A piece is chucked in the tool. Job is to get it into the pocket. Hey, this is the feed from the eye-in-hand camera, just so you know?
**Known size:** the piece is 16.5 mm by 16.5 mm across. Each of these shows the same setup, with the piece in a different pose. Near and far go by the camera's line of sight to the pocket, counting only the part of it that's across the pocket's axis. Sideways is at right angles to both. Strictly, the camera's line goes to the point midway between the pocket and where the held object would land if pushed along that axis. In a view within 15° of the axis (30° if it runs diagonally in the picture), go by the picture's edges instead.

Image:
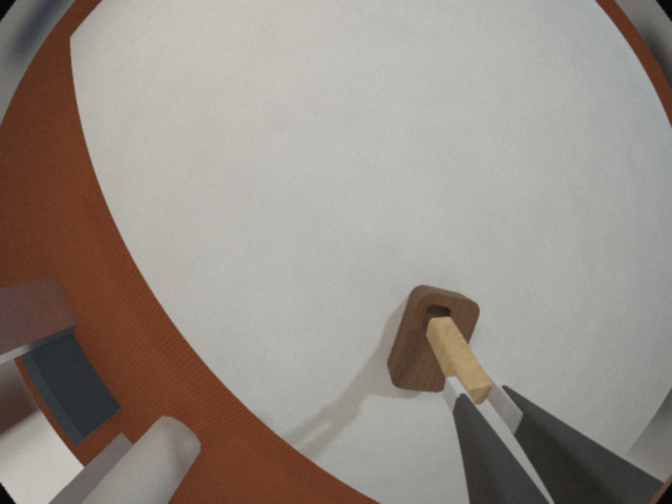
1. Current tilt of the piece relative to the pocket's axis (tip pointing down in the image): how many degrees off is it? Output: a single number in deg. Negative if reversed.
-14

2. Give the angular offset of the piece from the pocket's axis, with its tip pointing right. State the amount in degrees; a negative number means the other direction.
-2

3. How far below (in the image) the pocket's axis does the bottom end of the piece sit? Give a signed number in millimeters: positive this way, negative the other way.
2

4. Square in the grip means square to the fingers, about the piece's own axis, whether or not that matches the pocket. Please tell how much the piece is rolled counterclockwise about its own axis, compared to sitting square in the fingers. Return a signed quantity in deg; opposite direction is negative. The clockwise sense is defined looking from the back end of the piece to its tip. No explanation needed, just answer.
0

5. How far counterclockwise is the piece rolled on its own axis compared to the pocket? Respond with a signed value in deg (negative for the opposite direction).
14
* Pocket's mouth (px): [437, 319]

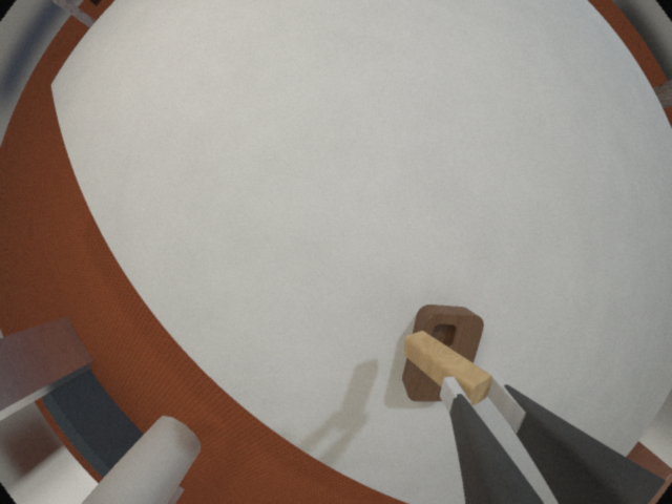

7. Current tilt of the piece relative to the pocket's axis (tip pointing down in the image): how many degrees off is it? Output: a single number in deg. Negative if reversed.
-4

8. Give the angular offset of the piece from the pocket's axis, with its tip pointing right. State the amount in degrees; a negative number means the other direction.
-20

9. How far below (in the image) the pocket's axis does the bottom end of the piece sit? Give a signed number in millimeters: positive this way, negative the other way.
-5

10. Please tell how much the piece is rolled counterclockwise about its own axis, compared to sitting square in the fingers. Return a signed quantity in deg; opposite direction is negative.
5

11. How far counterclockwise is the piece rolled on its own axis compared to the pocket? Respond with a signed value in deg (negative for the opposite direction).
13
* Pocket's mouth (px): [443, 336]

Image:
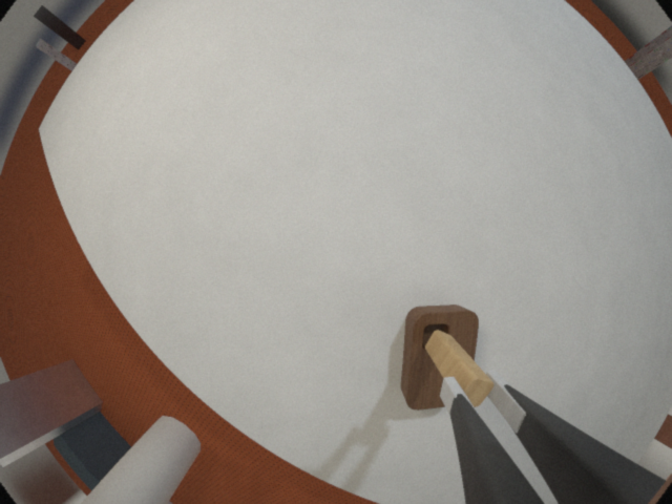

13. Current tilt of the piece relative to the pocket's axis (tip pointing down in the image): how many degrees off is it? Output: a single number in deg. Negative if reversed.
-6

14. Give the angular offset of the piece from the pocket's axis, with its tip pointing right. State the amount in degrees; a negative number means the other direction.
0

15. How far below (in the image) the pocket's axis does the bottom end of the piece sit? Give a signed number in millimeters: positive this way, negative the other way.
2

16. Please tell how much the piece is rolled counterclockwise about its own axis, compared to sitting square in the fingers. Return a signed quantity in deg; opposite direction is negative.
-25

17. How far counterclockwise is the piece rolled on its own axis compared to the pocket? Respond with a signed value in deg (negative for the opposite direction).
-25
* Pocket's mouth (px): [436, 337]

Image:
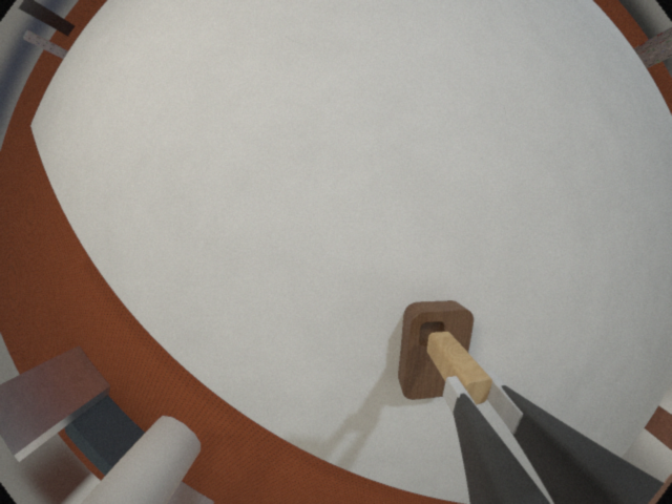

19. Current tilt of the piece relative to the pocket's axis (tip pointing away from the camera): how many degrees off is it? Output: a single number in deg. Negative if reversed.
0

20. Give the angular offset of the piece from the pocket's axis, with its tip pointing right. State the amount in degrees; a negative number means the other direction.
0

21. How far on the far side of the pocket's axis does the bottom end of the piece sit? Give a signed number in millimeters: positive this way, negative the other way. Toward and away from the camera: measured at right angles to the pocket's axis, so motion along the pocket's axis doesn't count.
0

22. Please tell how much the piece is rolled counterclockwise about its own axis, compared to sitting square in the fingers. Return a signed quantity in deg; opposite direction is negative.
0

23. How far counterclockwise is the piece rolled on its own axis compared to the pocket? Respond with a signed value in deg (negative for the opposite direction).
0
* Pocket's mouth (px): [432, 334]

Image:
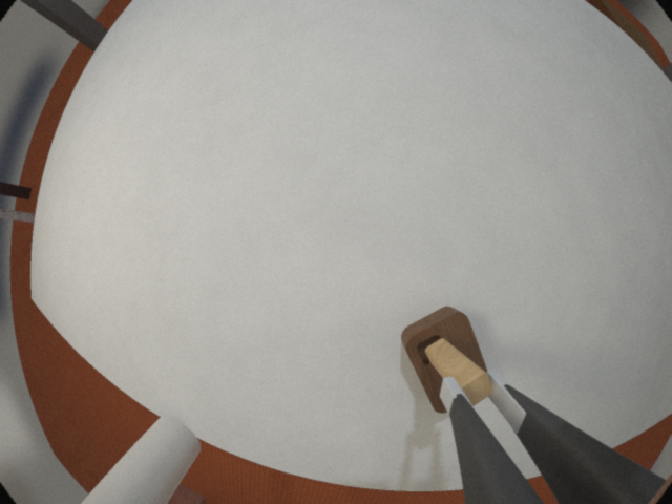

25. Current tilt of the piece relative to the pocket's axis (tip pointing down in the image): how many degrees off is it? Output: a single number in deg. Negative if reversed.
1

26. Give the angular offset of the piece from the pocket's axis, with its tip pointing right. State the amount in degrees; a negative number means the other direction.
-3

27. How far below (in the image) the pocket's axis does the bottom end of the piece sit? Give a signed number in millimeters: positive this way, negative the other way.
-2

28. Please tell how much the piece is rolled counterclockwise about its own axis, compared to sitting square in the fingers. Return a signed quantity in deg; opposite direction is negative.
31

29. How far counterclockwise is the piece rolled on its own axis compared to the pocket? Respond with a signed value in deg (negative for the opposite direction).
3
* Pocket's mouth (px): [432, 350]

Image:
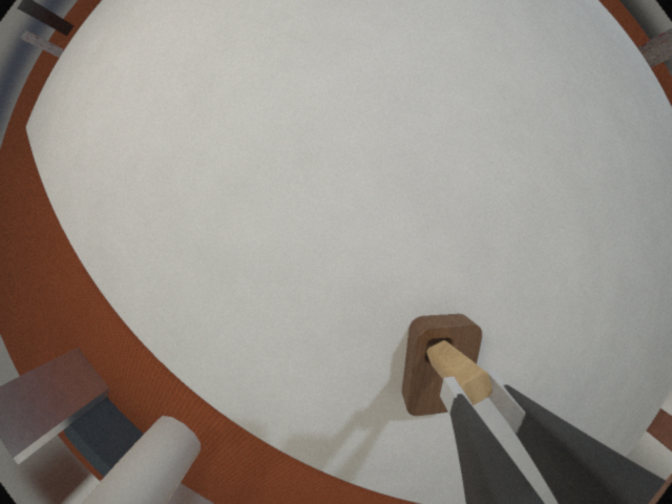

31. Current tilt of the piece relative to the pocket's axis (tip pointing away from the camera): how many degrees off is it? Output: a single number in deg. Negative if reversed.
9

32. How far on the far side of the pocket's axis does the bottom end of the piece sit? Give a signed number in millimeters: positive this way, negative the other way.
1

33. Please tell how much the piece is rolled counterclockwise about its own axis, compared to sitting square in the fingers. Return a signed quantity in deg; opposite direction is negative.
24

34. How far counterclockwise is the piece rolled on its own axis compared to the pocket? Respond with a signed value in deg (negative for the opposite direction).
25
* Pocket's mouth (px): [439, 350]

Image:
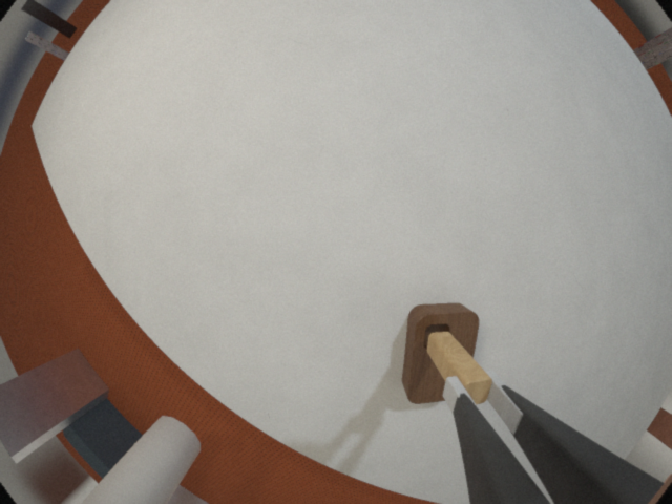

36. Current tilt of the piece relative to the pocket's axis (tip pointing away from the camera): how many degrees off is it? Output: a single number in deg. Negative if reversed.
-1

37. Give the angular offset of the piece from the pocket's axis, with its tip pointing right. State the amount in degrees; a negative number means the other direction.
1

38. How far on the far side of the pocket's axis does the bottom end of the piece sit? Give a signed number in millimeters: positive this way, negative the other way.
-2

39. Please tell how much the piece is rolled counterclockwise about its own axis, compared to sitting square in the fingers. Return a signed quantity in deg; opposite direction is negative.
0

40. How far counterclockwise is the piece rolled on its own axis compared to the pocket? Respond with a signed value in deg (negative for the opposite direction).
0
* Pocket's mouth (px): [437, 337]

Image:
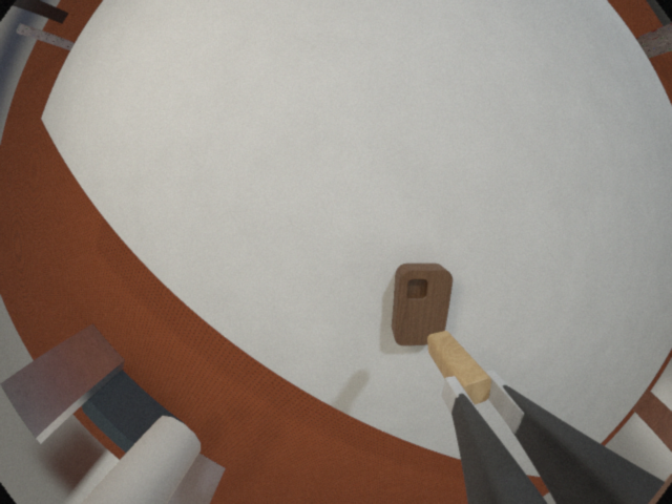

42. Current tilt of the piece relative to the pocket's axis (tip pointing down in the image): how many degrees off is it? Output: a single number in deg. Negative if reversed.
7

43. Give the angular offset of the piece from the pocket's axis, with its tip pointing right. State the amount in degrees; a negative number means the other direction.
-1

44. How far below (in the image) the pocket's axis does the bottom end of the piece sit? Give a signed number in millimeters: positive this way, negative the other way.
13

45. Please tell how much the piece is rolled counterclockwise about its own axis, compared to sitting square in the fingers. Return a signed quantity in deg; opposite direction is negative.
10

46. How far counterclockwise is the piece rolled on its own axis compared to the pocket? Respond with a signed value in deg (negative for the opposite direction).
10
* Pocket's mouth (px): [417, 289]
